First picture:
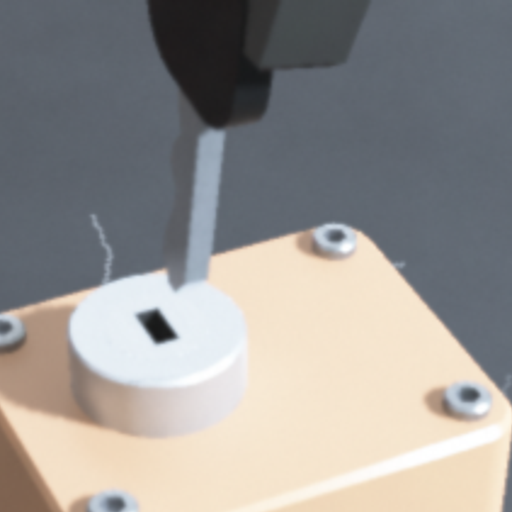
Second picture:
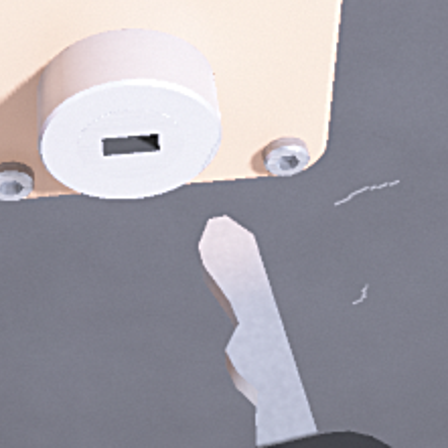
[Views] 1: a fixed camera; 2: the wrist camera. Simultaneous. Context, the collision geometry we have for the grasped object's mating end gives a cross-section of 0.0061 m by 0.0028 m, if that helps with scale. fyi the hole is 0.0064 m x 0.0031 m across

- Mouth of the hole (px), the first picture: x=156, y=326
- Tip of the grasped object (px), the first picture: x=183, y=285
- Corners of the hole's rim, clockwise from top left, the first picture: x=133, y=314, x=157, y=307, x=180, y=338, x=155, y=346
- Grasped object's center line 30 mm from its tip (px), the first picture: x=205, y=46
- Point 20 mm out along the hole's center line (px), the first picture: x=151, y=176
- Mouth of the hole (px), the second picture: x=130, y=144
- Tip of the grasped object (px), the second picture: x=217, y=225
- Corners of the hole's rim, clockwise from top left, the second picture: x=101, y=138, x=159, y=133, x=159, y=150, x=103, y=155
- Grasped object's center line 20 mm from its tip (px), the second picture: x=270, y=402
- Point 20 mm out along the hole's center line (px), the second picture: x=144, y=306
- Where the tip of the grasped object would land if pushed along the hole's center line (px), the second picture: x=205, y=139
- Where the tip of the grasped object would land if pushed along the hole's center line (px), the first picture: x=184, y=369
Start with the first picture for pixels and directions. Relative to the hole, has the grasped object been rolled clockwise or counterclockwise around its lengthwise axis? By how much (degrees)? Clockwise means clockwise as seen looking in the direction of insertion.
0°
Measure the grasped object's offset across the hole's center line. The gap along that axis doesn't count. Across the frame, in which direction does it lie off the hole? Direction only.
right
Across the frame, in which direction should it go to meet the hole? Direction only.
left
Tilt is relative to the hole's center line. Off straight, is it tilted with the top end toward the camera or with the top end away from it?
Top toward
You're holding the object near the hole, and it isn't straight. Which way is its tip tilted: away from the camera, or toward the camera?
away
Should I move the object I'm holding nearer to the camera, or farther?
I should move it farther.
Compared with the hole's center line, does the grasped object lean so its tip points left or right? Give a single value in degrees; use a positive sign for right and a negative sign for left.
-5
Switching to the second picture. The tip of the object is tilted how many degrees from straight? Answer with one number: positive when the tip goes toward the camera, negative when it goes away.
-3°
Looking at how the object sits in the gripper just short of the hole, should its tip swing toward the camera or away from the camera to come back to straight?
Its tip should swing 3° toward the camera.
